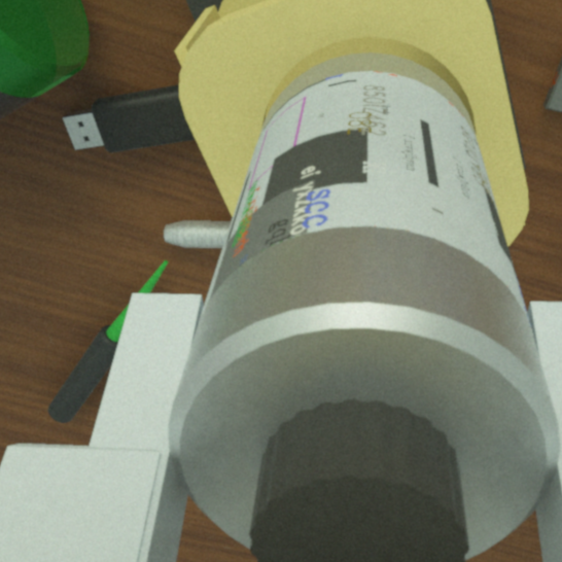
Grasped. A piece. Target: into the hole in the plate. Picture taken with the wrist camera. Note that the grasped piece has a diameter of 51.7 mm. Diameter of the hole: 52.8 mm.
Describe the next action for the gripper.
It's lined up and straight, so slide it straight in.
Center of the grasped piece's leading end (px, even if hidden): [366, 159]
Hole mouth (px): [367, 146]
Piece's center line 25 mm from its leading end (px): [364, 209]
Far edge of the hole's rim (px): [365, 238]
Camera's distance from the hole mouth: 18.4 cm
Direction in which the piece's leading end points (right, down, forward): [0.08, -0.59, 0.81]
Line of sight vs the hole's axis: 23°
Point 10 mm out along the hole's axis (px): [366, 164]
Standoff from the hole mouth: 6.6 mm
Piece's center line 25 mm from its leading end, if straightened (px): [364, 209]
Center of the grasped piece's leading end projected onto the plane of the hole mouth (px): [366, 148]
